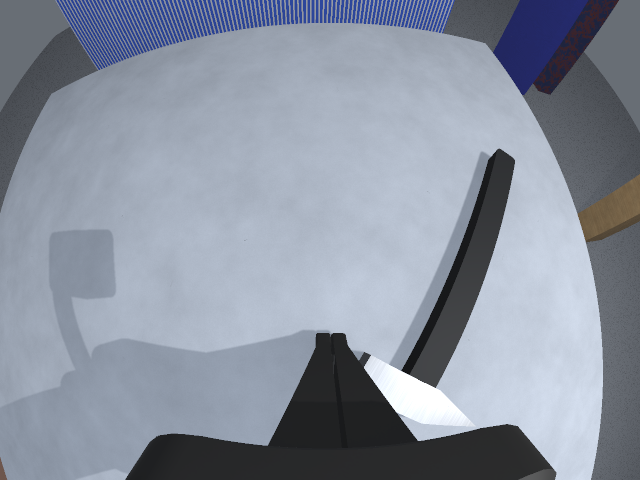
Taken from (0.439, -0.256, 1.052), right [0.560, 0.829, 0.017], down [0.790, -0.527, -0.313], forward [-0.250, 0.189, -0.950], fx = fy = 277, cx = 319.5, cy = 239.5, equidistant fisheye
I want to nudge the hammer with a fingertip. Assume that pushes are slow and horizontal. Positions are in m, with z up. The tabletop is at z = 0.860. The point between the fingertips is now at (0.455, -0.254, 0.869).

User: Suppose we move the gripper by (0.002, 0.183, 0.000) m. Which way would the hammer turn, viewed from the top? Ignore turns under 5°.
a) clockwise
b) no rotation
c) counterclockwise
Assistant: a
